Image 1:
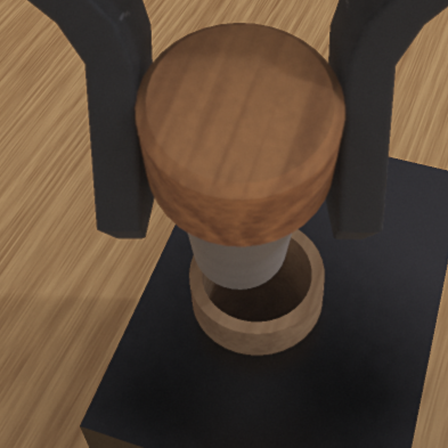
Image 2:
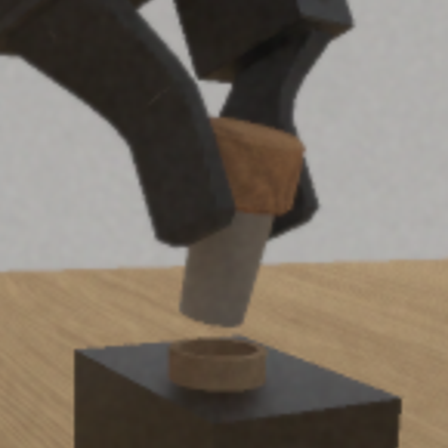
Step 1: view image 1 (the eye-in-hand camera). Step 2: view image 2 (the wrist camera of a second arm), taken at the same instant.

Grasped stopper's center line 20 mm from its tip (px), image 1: (240, 165)
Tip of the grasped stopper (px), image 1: (239, 244)
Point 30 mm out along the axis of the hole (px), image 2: (226, 173)
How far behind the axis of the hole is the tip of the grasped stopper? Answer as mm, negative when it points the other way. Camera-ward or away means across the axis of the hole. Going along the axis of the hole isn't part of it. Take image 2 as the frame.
-1.4
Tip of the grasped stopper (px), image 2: (211, 315)
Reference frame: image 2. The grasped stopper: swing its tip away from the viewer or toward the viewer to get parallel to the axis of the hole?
Toward
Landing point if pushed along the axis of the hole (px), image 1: (240, 271)
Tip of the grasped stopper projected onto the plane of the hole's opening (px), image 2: (209, 349)
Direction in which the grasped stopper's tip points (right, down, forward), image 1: [-0.01, 0.50, 0.86]
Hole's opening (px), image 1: (256, 272)
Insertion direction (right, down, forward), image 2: [-0.05, 0.96, 0.26]
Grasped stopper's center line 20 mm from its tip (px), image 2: (236, 201)
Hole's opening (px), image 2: (218, 348)
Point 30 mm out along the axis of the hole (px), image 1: (254, 108)
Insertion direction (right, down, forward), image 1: [0.02, 0.66, 0.75]
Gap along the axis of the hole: 6.1 mm
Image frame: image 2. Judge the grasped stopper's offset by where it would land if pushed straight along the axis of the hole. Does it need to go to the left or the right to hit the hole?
right
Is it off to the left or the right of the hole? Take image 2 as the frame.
left
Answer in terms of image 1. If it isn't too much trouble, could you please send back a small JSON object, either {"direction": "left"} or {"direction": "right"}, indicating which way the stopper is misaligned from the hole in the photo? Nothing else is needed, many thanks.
{"direction": "left"}
